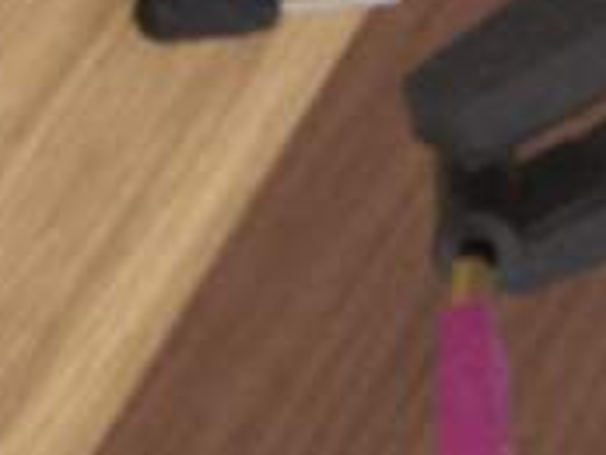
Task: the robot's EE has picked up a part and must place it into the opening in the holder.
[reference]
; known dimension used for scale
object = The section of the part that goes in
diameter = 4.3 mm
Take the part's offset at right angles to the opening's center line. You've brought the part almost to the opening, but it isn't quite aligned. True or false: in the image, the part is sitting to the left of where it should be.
True
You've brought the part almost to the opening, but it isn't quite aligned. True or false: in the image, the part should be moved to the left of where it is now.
False
